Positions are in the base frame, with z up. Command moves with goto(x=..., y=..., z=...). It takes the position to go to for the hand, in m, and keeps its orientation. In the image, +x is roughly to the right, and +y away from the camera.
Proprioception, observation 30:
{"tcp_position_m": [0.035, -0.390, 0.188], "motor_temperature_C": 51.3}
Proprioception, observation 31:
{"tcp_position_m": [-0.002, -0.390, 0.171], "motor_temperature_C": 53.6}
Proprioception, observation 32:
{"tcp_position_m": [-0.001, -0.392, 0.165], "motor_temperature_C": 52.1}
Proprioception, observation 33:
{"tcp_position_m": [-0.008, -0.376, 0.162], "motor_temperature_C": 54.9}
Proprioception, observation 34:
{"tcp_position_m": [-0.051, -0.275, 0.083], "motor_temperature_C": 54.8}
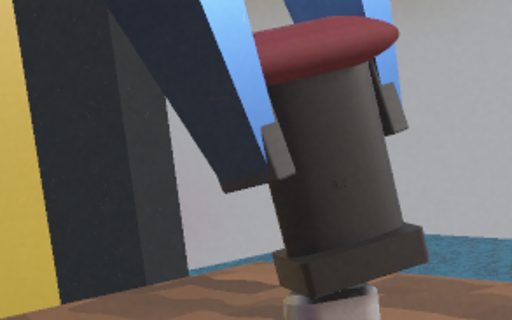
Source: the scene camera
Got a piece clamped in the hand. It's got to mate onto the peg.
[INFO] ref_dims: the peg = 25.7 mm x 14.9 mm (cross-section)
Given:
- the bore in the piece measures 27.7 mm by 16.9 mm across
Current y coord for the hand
-0.275
